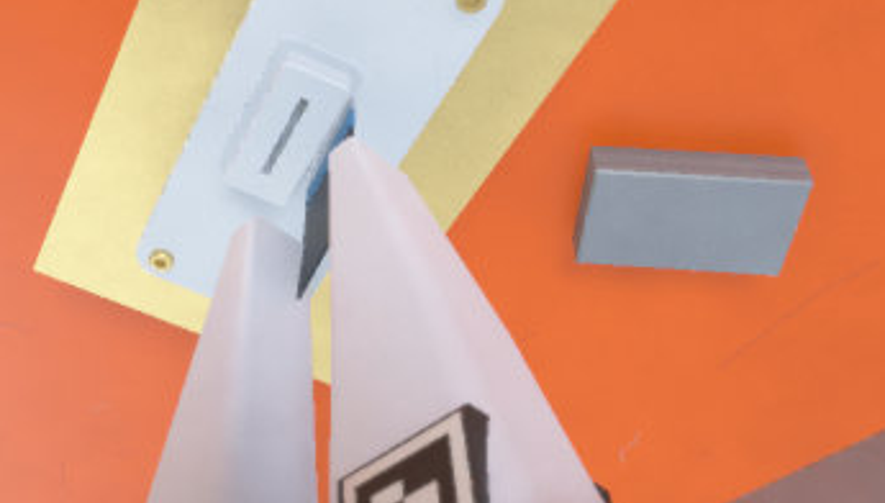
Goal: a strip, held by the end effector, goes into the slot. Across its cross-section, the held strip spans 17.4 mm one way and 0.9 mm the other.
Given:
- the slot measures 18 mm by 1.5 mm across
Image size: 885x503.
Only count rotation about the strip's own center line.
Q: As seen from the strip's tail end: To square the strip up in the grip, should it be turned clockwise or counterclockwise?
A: clockwise
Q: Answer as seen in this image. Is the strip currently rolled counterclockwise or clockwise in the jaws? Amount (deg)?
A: 20° counterclockwise
